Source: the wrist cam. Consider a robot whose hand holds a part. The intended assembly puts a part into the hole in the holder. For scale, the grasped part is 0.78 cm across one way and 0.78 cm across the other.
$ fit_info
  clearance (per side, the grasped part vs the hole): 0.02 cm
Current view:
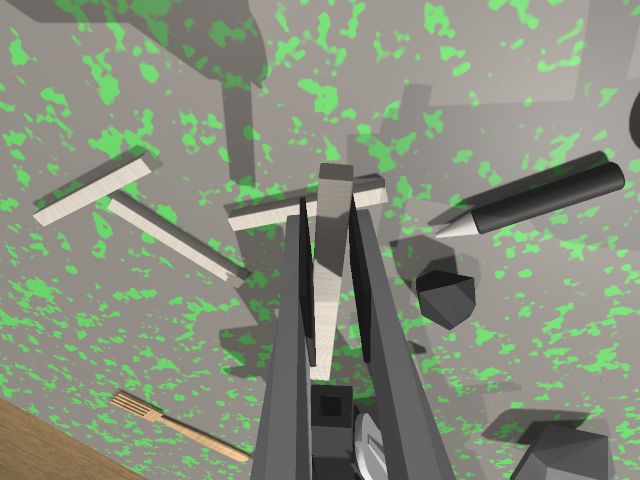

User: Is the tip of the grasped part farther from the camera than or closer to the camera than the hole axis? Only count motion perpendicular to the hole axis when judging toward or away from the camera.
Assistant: farther
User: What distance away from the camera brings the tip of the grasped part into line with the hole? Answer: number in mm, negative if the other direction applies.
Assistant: -1.8
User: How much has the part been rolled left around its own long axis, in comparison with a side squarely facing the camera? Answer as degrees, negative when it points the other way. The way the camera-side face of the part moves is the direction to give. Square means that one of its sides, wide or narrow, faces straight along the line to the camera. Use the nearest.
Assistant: -1
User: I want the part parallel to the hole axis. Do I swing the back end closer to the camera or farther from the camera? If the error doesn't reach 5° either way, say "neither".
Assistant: neither
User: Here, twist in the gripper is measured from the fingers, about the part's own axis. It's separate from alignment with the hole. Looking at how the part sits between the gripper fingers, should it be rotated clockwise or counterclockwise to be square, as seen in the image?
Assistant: Counterclockwise
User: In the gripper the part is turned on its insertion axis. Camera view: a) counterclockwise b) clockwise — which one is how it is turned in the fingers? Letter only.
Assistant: b
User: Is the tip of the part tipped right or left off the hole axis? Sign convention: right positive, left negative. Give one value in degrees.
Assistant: -8
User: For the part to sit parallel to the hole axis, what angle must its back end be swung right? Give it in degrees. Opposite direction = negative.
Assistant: -8
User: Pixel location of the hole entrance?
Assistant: (330, 405)
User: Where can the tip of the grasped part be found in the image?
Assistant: (318, 369)
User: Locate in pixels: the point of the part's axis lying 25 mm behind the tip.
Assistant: (322, 320)
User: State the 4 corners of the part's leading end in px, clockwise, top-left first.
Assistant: (308, 358), (330, 360), (329, 380), (306, 378)
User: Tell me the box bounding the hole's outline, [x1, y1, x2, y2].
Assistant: [318, 394, 341, 416]
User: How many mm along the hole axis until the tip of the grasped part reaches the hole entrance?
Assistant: 21.2 mm
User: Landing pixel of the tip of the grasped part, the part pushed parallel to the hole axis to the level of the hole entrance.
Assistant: (322, 401)
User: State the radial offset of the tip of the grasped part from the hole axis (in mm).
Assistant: 3.2
